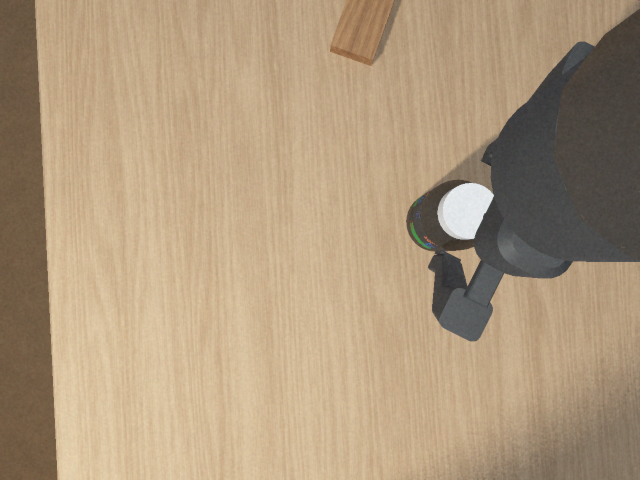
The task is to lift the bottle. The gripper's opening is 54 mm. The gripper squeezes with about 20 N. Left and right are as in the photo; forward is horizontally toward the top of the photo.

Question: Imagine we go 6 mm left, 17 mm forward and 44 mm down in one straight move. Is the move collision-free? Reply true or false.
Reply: false
